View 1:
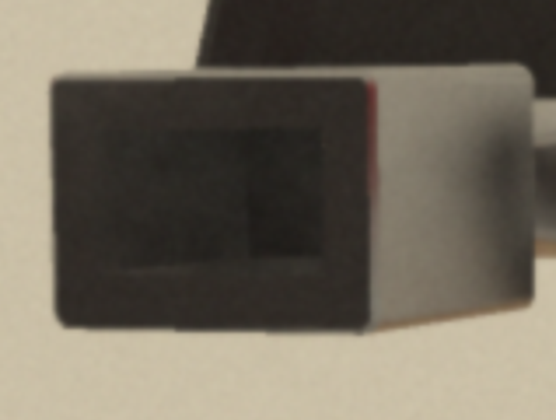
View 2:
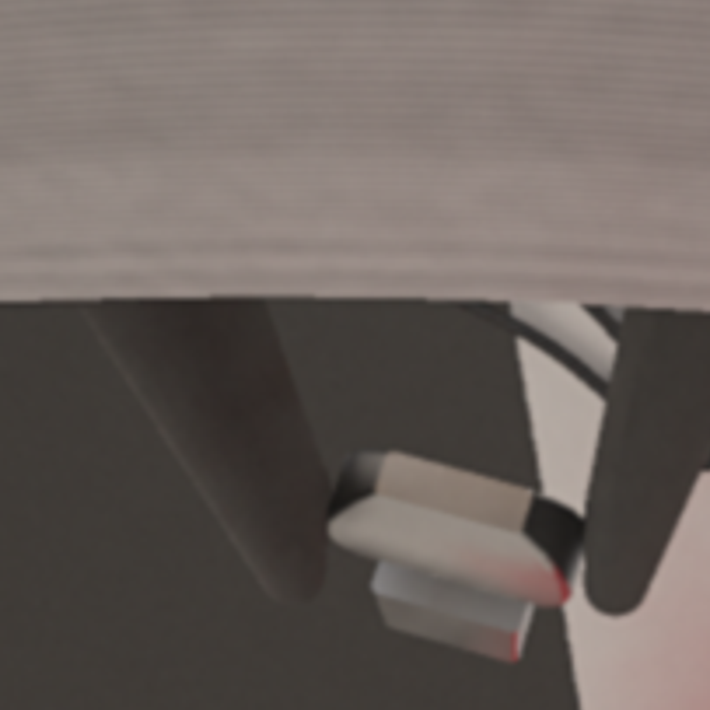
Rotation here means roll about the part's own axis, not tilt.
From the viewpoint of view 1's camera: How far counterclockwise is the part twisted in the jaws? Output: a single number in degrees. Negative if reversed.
14
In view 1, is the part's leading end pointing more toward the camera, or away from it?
toward
